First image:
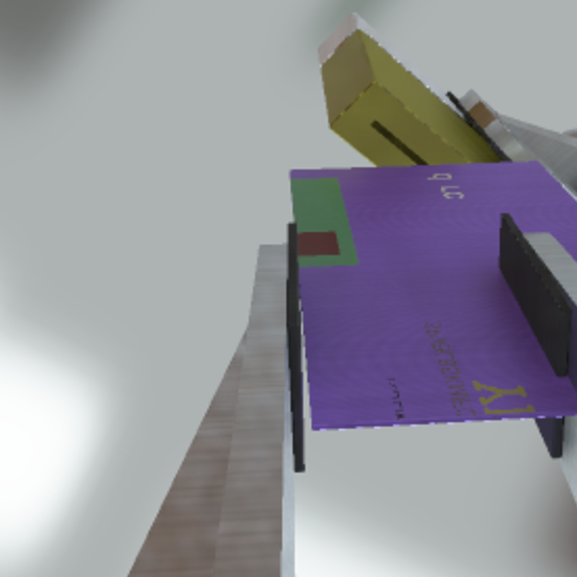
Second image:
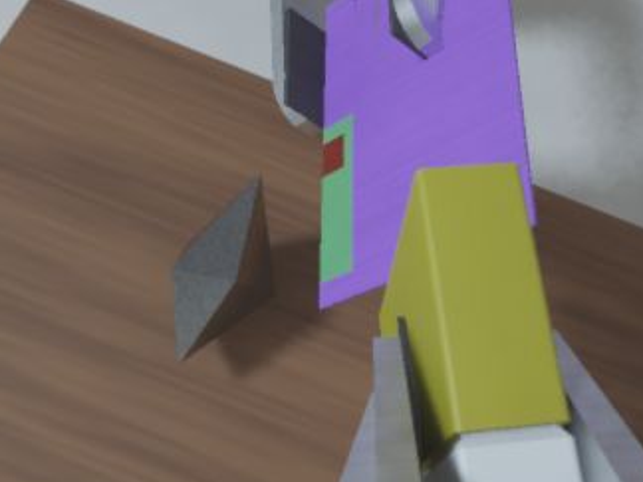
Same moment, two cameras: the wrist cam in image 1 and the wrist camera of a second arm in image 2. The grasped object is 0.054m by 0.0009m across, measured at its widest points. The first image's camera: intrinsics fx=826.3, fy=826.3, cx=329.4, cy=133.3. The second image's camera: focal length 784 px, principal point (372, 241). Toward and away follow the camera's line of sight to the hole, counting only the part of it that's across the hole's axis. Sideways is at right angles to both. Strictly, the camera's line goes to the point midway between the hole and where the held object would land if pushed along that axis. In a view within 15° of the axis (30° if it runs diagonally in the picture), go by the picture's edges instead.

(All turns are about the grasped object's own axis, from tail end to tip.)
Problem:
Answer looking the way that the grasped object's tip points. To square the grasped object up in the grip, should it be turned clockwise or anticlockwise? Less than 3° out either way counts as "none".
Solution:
none
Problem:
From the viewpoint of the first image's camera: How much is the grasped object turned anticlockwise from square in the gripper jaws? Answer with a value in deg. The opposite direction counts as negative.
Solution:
-1
